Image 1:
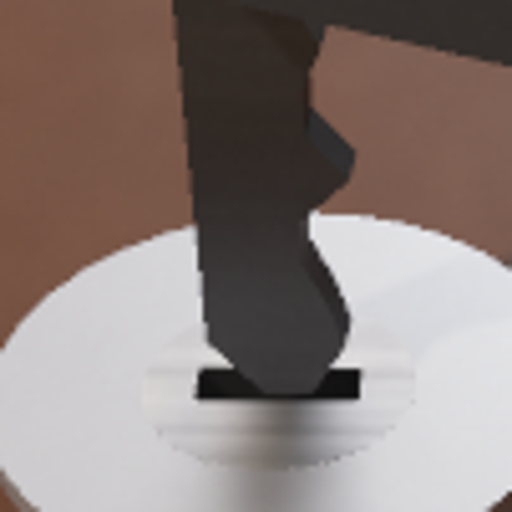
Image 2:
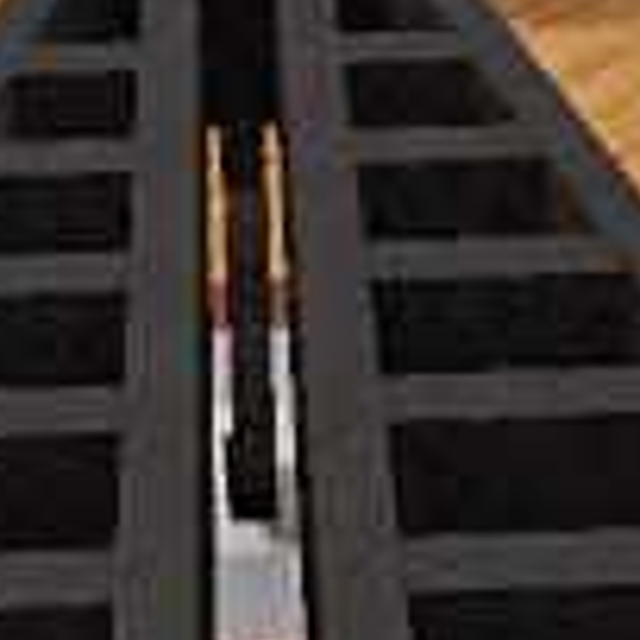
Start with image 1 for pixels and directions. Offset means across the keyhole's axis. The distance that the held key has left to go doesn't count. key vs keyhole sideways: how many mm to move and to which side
1 mm, left
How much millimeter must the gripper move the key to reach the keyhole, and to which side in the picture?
1 mm to the left
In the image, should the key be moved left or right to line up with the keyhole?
Left
